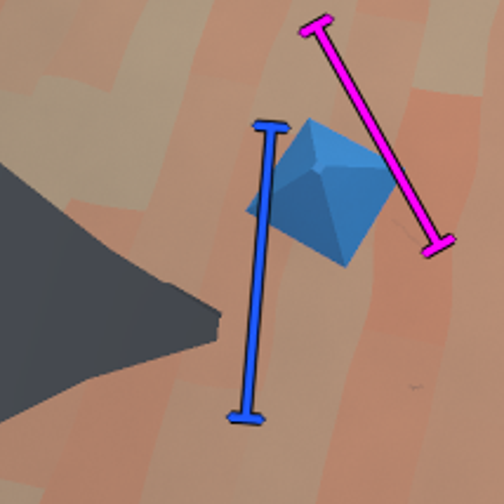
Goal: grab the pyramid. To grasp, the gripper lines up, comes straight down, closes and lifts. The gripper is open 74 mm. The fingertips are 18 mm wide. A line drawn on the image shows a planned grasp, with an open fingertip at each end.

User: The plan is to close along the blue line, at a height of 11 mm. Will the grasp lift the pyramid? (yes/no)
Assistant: no
